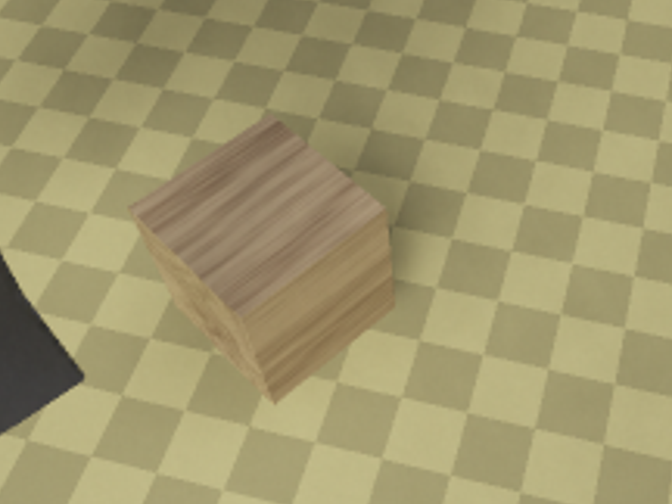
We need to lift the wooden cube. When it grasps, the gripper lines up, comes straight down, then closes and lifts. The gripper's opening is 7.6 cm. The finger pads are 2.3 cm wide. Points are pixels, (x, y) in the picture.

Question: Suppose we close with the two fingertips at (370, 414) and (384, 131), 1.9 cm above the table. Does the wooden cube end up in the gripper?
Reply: No
